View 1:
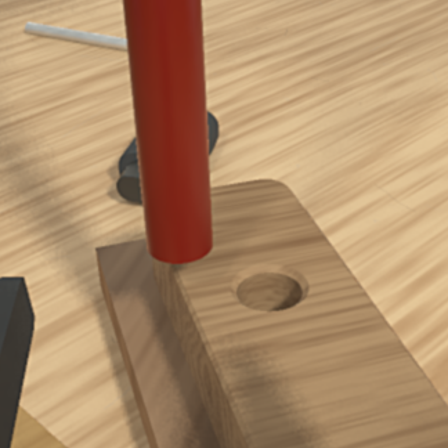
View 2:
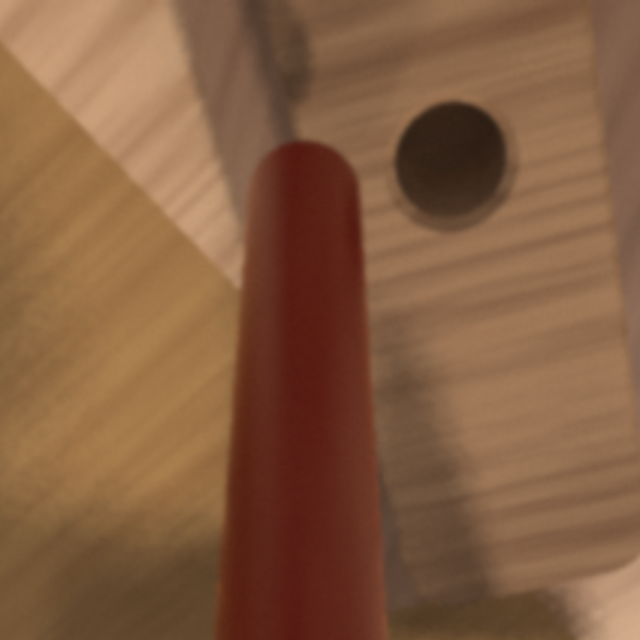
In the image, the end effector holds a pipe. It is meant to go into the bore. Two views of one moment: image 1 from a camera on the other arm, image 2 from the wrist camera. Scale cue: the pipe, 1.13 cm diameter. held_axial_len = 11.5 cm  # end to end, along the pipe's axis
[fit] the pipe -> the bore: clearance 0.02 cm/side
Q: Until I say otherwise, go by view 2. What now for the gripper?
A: Shift the pipe 1.51 cm right and 0.21 cm away from the camera. Then slide it straight in.
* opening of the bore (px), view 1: (269, 286)
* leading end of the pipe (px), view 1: (180, 245)
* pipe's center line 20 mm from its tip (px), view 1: (172, 138)
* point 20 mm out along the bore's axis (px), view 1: (269, 188)
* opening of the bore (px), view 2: (451, 165)
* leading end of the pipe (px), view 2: (304, 199)
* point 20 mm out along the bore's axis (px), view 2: (465, 247)
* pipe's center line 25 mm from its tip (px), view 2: (303, 312)
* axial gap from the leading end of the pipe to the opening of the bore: 0.94 cm
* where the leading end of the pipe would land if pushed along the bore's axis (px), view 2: (304, 162)
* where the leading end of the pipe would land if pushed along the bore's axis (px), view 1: (183, 289)
